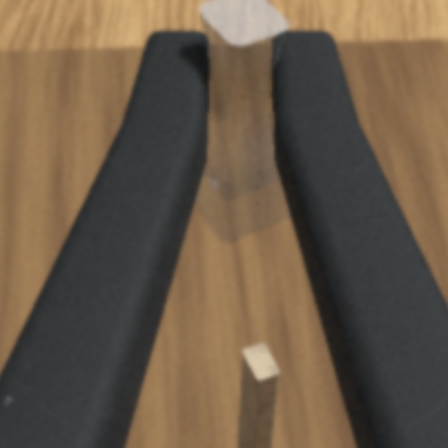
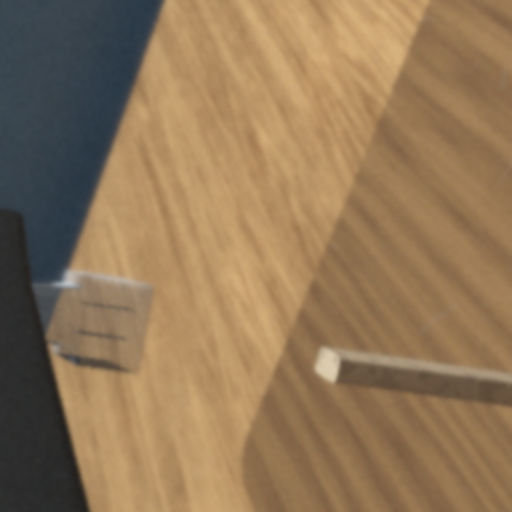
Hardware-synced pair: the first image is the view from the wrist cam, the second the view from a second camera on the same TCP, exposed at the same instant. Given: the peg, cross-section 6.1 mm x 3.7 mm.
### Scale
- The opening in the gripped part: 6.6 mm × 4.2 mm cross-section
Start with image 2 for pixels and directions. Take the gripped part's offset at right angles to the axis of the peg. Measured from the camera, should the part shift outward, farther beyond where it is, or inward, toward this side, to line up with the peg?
Inward
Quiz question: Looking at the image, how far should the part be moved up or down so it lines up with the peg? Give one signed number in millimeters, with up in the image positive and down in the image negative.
-1.7 mm
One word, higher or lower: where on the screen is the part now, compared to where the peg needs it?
higher
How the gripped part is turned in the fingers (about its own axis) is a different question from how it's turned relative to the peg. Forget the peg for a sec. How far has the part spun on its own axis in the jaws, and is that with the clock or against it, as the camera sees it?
31 degrees against the clock
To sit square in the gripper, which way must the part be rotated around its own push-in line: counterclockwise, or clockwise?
It must be rotated clockwise, by 31 degrees.
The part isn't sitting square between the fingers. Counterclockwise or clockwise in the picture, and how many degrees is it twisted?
Counterclockwise, 31°
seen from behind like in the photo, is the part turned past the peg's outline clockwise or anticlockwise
anticlockwise
